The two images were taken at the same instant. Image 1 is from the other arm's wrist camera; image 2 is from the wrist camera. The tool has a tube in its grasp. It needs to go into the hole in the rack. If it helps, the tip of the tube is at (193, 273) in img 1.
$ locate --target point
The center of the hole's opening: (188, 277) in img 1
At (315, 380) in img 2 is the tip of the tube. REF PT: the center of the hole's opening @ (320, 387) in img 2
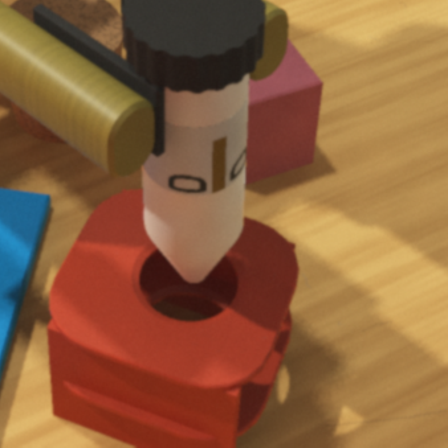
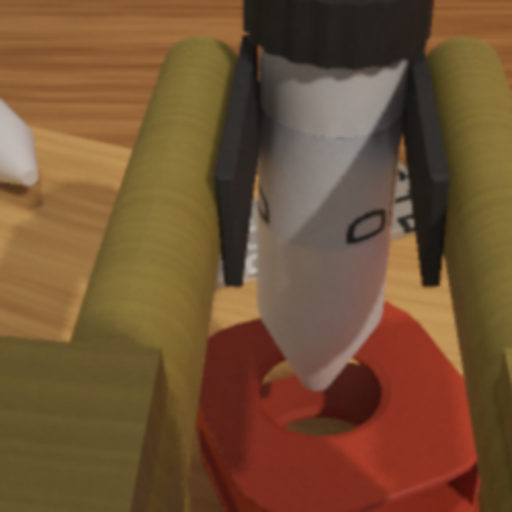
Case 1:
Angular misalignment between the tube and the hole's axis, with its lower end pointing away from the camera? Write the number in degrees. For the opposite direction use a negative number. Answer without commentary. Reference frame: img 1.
1.6

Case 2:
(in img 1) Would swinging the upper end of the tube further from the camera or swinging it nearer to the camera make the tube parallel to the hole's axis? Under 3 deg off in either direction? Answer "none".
none

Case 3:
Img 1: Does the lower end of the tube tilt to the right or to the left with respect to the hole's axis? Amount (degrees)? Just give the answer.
1.7 deg right

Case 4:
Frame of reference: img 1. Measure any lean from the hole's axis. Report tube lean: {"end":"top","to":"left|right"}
{"end":"top","to":"left"}

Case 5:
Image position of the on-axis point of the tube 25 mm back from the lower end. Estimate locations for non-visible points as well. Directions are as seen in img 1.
(193, 196)

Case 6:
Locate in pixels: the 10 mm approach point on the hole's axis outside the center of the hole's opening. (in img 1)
(190, 247)

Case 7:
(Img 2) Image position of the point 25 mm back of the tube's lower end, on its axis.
(321, 272)

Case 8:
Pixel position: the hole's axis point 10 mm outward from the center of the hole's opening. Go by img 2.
(320, 347)

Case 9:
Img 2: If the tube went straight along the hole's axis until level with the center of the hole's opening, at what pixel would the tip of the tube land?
(315, 385)

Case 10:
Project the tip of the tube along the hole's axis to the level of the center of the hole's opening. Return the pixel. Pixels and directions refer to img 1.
(193, 276)
